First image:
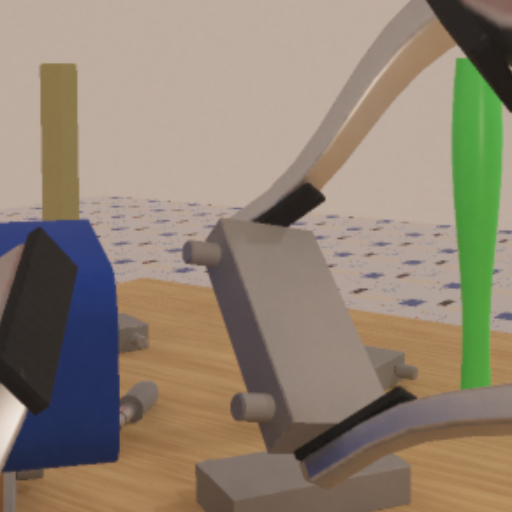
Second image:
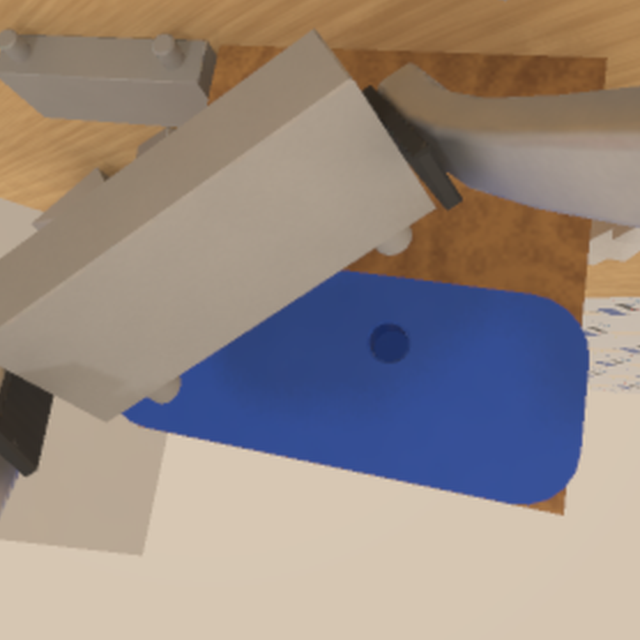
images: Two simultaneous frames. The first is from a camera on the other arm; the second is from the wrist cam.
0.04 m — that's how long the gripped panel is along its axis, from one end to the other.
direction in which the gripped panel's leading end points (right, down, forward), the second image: [0.52, 0.48, 0.70]
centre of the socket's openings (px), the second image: (272, 324)
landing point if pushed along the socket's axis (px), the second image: (307, 341)
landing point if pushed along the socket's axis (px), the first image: (98, 331)
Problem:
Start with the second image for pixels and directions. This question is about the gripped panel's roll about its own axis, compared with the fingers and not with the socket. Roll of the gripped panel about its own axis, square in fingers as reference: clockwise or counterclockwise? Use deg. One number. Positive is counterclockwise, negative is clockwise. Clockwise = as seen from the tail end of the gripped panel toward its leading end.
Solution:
0.1
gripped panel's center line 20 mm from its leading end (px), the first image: (278, 329)
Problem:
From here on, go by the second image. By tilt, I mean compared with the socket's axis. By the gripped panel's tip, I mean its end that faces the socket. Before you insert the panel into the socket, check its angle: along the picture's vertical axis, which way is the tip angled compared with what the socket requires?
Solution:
Down
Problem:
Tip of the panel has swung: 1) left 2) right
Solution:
2
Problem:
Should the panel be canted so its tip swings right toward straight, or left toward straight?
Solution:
Left
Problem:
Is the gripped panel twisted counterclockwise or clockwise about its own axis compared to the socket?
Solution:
counterclockwise
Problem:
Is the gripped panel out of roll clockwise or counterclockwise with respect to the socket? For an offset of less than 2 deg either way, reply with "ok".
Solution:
counterclockwise
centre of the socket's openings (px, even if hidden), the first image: (96, 333)
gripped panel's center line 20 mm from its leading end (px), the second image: (215, 260)
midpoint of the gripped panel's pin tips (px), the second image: (276, 316)
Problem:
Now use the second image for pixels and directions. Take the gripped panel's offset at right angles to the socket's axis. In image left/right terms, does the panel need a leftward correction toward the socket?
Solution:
Yes
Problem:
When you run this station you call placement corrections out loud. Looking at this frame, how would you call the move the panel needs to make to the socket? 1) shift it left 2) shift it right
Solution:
1
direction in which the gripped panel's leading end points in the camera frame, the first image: [-0.84, -0.17, -0.51]
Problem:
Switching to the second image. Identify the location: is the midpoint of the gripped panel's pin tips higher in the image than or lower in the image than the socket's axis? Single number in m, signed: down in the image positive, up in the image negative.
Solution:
0.0040
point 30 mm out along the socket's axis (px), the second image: (231, 291)
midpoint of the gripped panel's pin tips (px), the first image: (209, 324)
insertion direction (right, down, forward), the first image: [-0.97, 0.02, -0.22]
